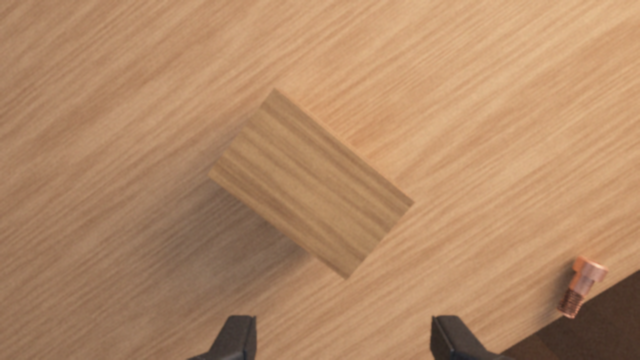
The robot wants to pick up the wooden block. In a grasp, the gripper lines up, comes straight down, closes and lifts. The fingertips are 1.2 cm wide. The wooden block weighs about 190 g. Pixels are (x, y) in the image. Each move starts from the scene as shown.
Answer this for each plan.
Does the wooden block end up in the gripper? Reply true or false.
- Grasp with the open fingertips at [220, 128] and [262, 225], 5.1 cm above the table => false
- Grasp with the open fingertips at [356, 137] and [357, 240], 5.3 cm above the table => false
